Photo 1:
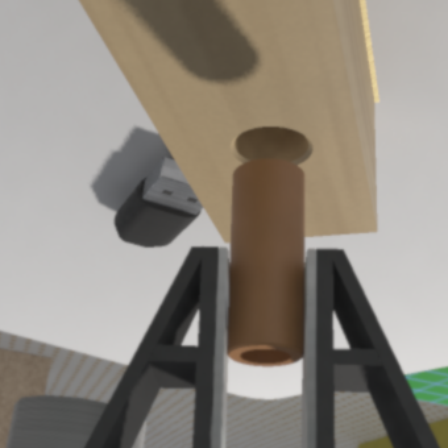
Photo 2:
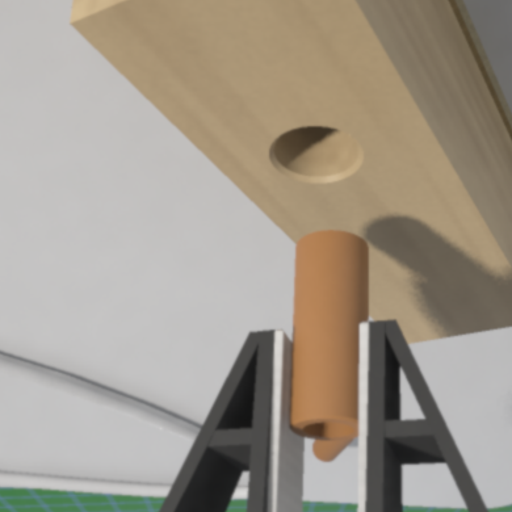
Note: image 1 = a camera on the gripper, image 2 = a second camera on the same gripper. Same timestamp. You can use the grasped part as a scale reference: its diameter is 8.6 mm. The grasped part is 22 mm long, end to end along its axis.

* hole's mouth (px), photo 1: (271, 149)
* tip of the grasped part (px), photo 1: (268, 177)
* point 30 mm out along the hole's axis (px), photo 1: (267, 371)
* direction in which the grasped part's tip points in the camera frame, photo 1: [0.02, -0.95, 0.31]
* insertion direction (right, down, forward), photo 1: [0.02, -0.95, 0.31]
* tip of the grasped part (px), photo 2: (332, 249)
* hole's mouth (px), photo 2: (316, 156)
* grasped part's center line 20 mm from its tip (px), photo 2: (328, 410)
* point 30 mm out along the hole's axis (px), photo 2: (309, 408)
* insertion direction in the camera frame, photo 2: [0.02, -0.95, 0.31]
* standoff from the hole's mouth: 8 mm
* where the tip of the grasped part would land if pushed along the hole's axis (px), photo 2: (333, 190)
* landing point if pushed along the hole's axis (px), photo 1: (270, 118)
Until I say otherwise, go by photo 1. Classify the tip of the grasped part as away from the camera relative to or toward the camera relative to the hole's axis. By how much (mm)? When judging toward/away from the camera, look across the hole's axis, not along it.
toward, 7 mm
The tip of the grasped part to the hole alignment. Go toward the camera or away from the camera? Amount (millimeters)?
away, 7 mm
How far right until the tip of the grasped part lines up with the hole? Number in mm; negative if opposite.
0
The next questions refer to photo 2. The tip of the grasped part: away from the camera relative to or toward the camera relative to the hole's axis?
away
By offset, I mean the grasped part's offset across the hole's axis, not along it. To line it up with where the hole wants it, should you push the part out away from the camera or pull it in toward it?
Pull in
